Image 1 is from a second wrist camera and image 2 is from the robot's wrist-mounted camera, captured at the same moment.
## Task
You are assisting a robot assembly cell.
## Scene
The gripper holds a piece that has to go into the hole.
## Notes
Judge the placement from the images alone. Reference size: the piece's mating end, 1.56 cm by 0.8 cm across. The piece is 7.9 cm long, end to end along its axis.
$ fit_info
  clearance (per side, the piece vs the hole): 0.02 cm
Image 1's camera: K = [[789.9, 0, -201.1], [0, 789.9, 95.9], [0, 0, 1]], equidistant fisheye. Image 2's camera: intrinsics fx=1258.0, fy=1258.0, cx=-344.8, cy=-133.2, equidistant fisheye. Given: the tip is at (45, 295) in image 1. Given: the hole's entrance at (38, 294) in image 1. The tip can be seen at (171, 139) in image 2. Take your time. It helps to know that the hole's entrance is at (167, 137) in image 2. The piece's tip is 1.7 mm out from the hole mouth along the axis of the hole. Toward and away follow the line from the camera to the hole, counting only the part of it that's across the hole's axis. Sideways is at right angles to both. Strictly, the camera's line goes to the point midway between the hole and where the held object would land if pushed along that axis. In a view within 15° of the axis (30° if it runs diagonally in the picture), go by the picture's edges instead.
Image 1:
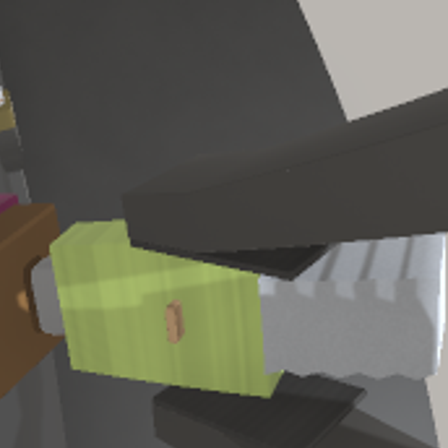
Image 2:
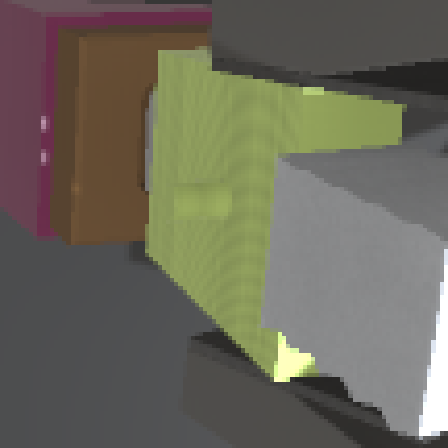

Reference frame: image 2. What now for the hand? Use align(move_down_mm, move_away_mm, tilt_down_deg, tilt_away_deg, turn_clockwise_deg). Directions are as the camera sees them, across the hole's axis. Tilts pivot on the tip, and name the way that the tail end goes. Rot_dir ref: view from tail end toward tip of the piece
align(0.0, 0.0, 0, 0, 0)
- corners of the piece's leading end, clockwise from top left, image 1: (29, 270), (47, 254), (60, 318), (42, 335)
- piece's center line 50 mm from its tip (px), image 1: (280, 303)
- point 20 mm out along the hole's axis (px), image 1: (124, 299)
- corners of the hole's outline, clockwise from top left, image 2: (142, 82), (196, 79), (190, 190), (136, 194)
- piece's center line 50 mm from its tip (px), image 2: (347, 237)
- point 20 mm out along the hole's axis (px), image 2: (225, 169)
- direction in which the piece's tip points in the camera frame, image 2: [0.02, 0.00, 1.00]
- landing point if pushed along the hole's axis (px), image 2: (167, 137)
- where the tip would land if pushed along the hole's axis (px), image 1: (38, 294)
